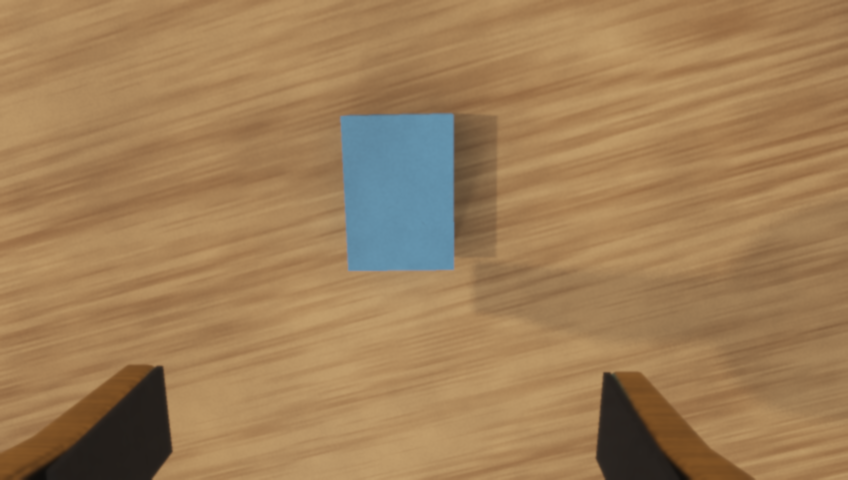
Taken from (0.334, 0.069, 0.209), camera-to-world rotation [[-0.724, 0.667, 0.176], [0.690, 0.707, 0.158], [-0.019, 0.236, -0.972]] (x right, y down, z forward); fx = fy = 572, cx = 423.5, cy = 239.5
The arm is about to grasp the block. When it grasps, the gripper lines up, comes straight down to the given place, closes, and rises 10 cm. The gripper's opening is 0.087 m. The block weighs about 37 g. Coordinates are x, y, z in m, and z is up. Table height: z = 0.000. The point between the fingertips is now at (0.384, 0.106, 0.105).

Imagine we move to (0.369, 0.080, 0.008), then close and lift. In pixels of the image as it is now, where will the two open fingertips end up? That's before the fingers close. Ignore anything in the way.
(261, 192) and (506, 194)

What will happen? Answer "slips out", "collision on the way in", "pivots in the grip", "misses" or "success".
success

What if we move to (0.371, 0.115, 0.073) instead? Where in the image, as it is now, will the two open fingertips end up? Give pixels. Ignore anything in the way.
(282, 335) and (624, 340)

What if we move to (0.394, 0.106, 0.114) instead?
(112, 466) and (569, 474)

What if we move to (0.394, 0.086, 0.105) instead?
(61, 372) and (495, 378)

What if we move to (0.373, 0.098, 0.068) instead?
(235, 286) and (570, 290)

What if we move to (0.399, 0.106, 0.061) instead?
(204, 360) and (513, 365)

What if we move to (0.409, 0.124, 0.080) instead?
(202, 464) and (541, 470)
